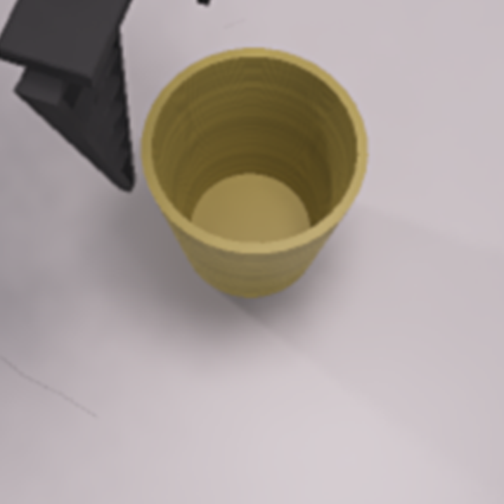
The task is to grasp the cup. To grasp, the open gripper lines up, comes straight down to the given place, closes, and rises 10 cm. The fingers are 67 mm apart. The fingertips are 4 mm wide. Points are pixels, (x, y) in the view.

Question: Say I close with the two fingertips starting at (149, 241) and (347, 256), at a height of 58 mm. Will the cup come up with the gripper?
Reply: No.
